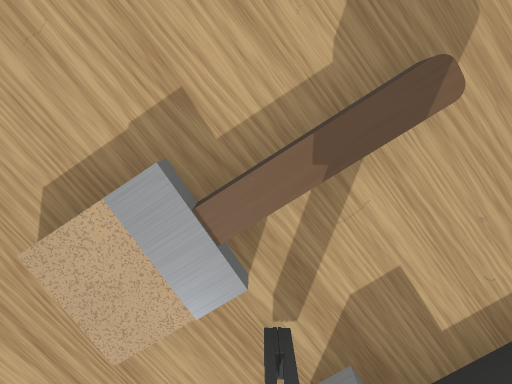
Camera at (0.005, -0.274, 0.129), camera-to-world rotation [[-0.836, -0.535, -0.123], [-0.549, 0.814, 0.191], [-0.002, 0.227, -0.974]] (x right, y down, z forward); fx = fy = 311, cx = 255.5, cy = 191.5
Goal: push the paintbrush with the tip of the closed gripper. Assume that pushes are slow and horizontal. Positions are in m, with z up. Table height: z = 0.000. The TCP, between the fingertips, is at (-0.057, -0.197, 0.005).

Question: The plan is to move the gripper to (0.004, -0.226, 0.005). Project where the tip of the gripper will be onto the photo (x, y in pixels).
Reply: (194, 219)

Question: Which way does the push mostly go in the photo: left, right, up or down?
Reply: up

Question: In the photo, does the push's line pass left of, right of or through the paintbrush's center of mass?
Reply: Through it

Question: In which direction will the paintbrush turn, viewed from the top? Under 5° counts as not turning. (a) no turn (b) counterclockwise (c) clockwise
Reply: a
